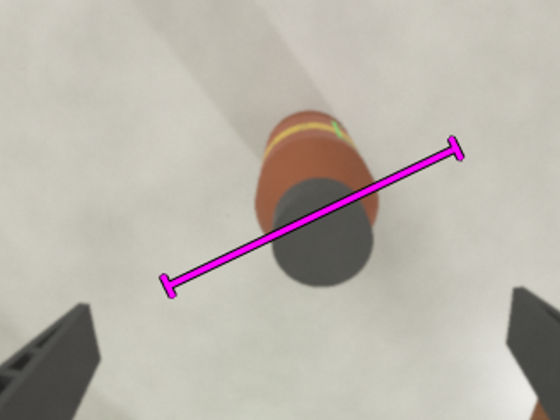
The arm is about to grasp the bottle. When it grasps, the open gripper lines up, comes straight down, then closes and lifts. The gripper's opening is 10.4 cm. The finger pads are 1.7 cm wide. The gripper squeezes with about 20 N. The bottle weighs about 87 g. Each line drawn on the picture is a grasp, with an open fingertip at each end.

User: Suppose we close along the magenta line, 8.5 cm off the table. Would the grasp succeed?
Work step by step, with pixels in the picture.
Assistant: Open fingertips: (167, 286) and (456, 148)
Way in: clear.
The fingers overlap it by 2.3 cm from their tips.
Width at the pads: 3.2 cm
Once gripped, the pads press on it about 25° from head-on.
Weight: about 87 g
Center of mass: (313, 182), 0.1 cm horizontally from the middle of where it's gripped
The pads can hold that.
Answer: Yes
